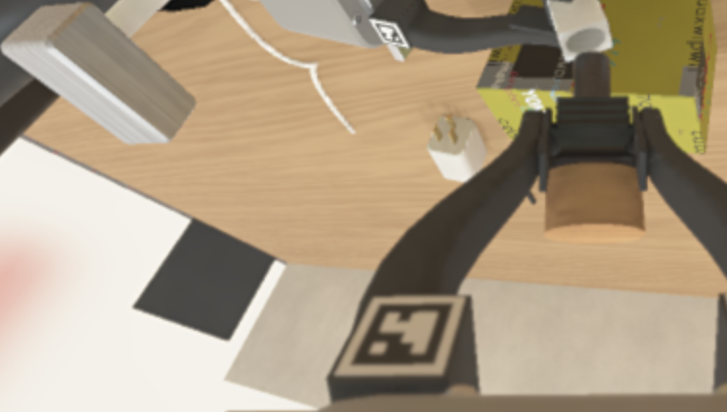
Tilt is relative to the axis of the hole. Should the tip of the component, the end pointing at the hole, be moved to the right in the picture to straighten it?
No
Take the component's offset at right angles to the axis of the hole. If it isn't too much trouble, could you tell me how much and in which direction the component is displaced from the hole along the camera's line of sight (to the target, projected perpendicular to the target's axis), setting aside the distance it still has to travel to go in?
4.2 mm away from the camera
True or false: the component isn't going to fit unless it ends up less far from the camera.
True
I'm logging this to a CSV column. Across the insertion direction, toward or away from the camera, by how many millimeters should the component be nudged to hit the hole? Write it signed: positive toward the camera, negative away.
4.2
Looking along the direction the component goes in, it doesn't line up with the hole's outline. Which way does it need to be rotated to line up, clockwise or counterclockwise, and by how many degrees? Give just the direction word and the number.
counterclockwise 8
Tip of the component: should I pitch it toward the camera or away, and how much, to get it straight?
Away, 5°
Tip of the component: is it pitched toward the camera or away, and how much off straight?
Toward, 5°
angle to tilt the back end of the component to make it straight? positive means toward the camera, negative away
+5°
